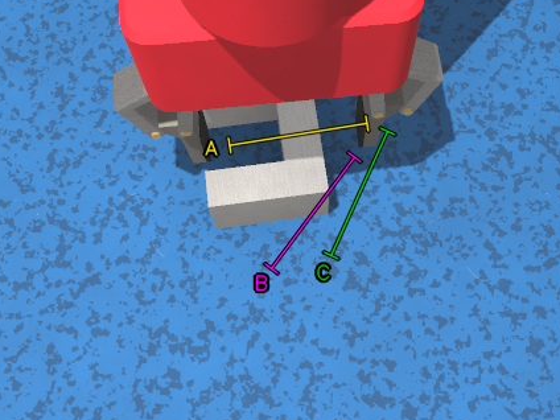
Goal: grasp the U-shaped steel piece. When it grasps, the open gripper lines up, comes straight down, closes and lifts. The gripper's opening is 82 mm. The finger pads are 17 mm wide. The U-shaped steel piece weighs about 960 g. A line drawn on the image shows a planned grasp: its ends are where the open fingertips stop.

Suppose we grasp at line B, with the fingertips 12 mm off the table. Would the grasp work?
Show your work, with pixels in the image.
Open fingertips: [271, 268] and [354, 157]
Way in: clear.
The fingers overlap it by 21 mm from their tips.
They meet a corner or a slope.
That's too steep for friction to hold.
Answer: No
